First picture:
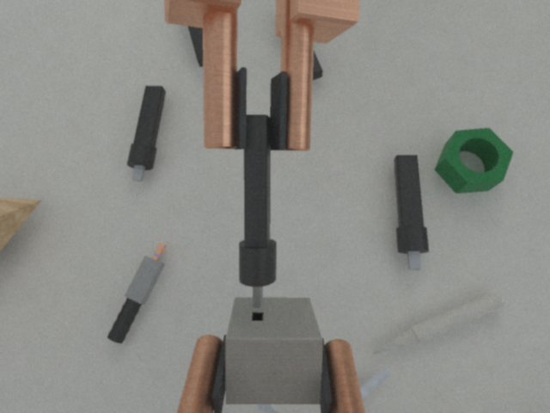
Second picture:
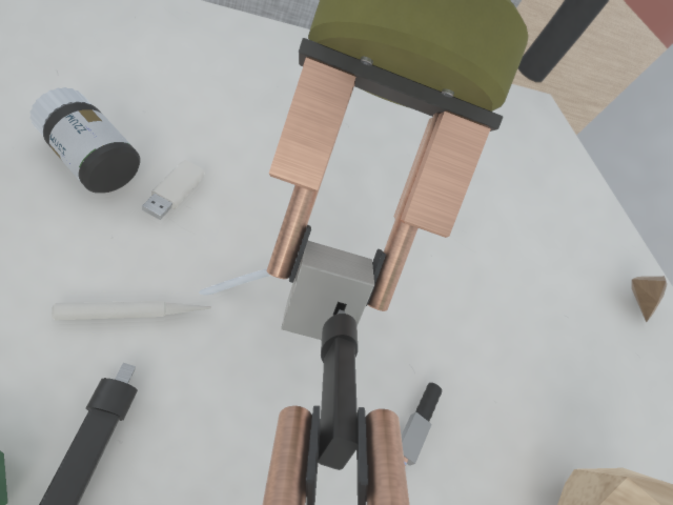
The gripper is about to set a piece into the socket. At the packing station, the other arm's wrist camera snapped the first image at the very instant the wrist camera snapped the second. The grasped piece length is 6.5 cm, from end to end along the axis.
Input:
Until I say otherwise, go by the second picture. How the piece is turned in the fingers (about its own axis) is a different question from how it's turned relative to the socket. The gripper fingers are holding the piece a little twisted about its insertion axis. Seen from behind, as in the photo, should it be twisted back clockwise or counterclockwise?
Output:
Counterclockwise
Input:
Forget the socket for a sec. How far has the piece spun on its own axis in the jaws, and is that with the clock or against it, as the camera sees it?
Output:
24 degrees with the clock
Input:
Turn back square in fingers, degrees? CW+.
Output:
-24°
